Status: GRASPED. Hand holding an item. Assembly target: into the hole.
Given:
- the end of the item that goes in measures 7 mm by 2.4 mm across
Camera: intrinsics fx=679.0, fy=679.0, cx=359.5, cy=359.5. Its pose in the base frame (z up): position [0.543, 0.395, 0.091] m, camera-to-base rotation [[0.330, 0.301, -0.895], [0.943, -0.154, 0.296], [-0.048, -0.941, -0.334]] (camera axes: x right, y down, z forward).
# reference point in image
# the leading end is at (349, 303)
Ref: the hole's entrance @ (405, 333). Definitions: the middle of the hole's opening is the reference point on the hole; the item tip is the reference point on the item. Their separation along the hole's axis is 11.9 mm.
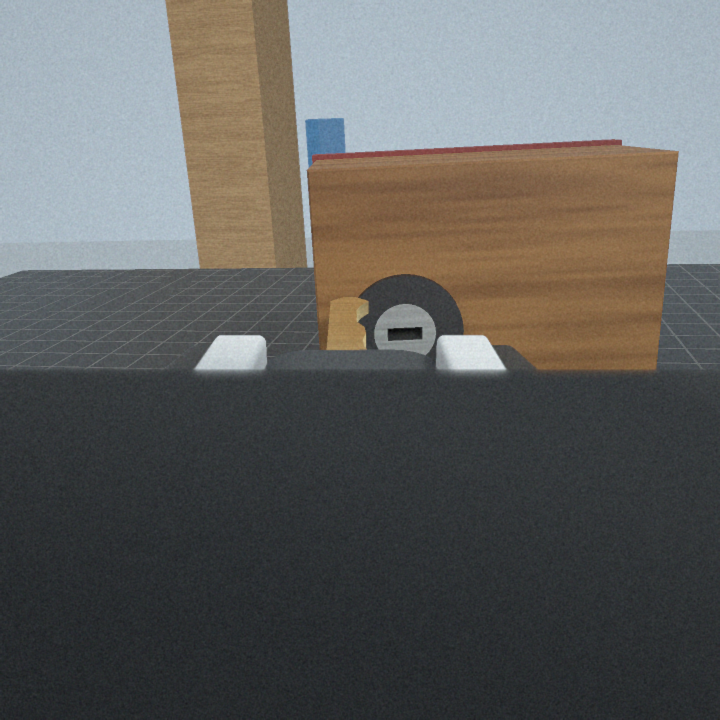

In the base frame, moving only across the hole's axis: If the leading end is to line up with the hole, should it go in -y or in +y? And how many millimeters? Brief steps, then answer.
Move right ≈ 10.4 mm, along [0.33, 0.94, 0.05]
Move away from the camera ≈ 10.9 mm, along [0.02, 0.05, -1.00]
y: 10.4 × 0.94 + 10.9 × 0.05 = 10.3 mm
=> 10.3 mm +y

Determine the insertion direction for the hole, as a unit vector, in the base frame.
[-0.94, 0.33, 0.00]

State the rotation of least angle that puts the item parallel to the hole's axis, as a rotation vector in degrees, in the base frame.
[0, 0, -1]

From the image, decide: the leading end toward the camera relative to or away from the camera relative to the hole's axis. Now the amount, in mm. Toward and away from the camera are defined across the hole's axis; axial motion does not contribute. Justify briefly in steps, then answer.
Leading end at (349, 303), hole at (405, 333)
Gap along the axis ≈ 11.9 mm
Pushed straight in, it lands at (350, 288)
Its miss has a component of 50.7 px toward the camera
Scale that way ≈ 4.65 px/mm
Offset = 50.7 / 4.65 = 10.9 mm
=> 10.9 mm toward

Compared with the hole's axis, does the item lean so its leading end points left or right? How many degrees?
1° left

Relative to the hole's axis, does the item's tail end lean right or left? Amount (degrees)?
1° right

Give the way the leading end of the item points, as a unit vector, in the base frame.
[-0.95, 0.31, 0.01]

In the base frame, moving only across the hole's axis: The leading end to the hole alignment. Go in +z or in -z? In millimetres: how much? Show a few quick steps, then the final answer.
Move right ≈ 10.4 mm, along [0.33, 0.94, 0.05]
Move away from the camera ≈ 10.9 mm, along [0.02, 0.05, -1.00]
z: 10.4 × 0.05 + 10.9 × -1.0 = -10.4 mm
=> 10.4 mm -z

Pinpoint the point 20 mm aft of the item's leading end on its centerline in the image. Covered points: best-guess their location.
(350, 335)

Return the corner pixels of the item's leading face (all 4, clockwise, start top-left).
(343, 296), (355, 296), (355, 309), (344, 309)

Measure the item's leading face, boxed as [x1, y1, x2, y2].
[343, 296, 355, 309]

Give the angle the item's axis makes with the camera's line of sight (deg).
15

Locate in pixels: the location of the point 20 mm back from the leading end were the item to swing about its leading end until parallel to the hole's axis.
(347, 334)
